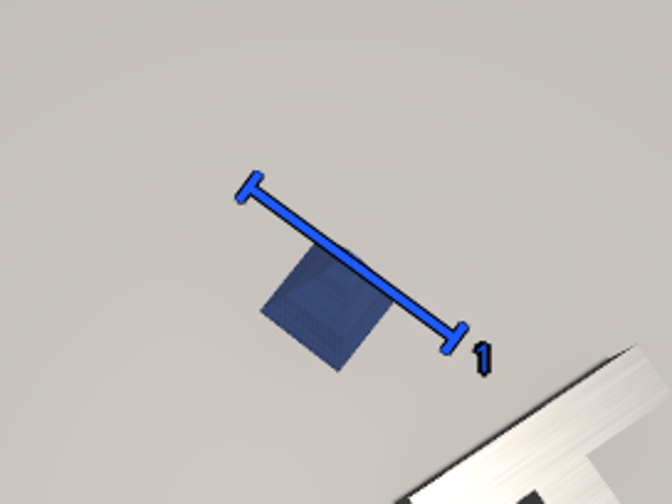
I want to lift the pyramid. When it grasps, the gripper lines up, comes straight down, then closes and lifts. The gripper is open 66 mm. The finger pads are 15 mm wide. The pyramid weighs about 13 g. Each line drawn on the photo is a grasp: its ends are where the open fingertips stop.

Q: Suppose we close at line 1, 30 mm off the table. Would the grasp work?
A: Yes.
